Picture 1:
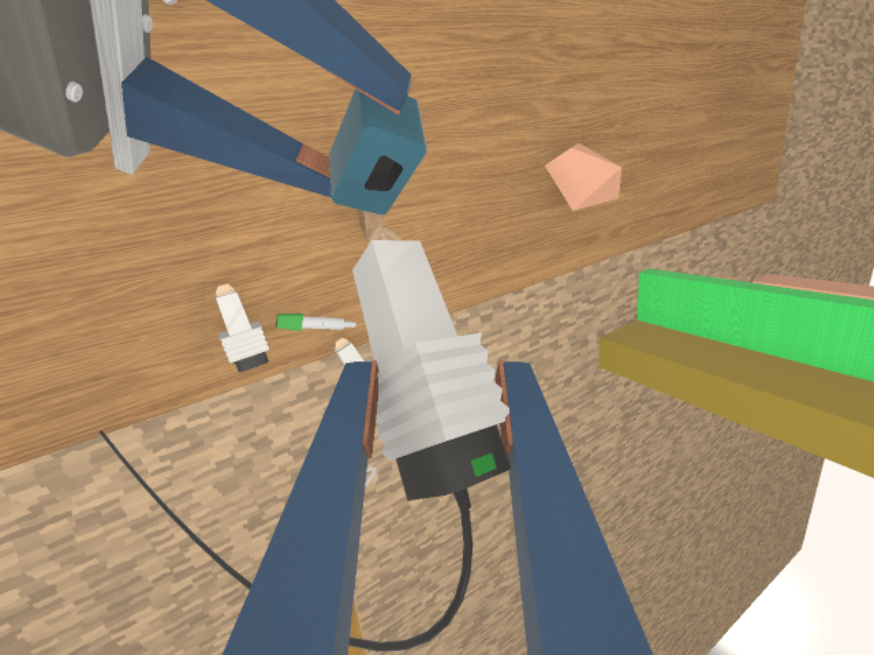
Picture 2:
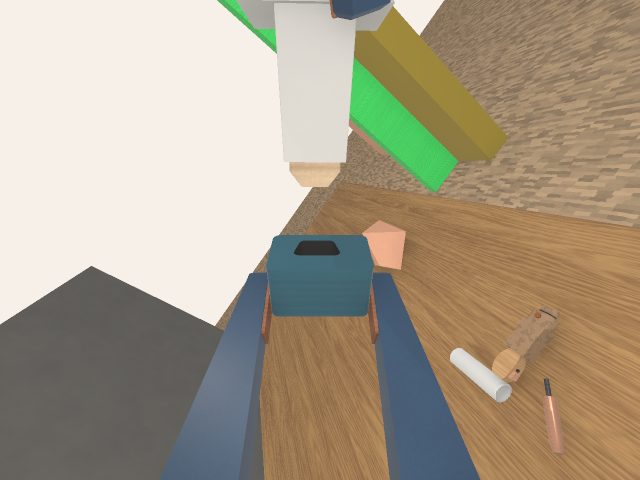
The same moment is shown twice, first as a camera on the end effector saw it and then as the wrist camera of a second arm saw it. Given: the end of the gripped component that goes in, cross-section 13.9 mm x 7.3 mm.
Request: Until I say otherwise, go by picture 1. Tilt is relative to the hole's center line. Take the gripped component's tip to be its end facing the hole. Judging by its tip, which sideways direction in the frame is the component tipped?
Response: Left
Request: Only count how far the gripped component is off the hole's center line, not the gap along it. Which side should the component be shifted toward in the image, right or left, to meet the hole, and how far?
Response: Right, 3.8 mm
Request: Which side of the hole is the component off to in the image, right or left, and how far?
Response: Left, 3.8 mm
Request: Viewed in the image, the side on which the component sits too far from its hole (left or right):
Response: Left
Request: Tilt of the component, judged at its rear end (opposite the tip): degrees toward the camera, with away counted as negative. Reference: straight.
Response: -6°
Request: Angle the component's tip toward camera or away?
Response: away
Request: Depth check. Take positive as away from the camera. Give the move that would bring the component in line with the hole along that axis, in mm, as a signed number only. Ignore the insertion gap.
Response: +2.5
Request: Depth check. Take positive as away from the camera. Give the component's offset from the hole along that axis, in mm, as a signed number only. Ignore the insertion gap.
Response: -2.5
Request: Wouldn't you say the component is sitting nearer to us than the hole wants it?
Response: Yes
